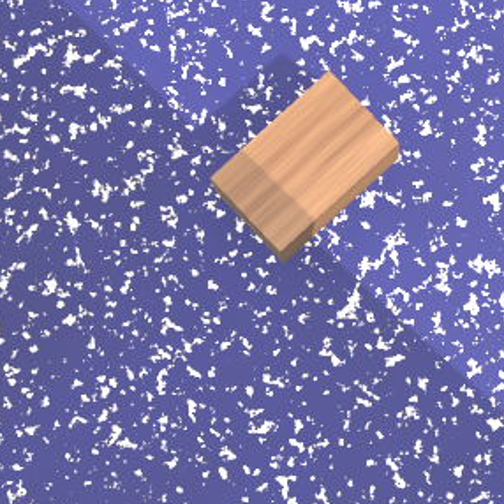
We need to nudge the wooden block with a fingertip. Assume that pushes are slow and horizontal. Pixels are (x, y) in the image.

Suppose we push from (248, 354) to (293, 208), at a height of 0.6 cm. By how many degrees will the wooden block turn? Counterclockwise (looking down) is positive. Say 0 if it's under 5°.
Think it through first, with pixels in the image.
In the image, it goes mostly up.
The center of mass is at (306, 167).
The push's line passes through the center of mass.
Pushing up, through the center of mass, slides it with almost no turn.
Answer: 0
